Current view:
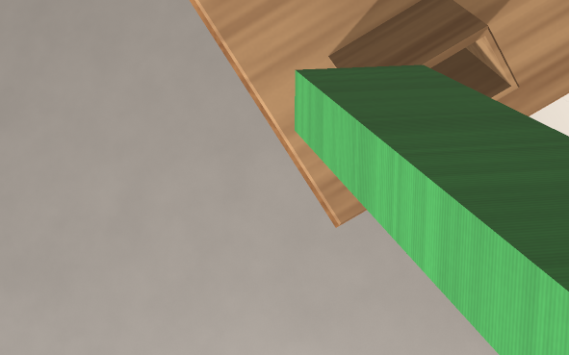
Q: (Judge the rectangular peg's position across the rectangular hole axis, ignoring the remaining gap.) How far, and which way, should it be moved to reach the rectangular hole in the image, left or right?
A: 17.5 mm right
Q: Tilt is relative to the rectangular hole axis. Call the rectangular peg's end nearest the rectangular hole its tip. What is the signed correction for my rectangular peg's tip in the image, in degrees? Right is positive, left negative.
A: 2°
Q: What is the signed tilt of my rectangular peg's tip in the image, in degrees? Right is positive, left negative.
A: -2°
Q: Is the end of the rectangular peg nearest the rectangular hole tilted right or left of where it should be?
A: left
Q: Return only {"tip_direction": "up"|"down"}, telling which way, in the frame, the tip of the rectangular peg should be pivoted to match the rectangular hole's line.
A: {"tip_direction": "up"}
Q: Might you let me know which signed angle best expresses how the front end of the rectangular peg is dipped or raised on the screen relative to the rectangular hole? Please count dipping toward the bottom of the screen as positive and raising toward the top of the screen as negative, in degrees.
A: +9°
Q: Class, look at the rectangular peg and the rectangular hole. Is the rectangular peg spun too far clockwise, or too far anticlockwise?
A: clockwise
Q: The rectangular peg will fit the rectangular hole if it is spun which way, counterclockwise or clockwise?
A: counterclockwise
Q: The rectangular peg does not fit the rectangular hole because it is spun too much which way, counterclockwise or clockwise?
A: clockwise
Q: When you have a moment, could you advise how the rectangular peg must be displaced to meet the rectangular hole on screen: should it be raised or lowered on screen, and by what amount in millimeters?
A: Lowered, 2.0 mm
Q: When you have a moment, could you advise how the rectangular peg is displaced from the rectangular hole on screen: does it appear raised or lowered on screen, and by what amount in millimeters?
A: Raised, 2.0 mm
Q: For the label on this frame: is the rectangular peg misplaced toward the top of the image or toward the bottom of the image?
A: Top
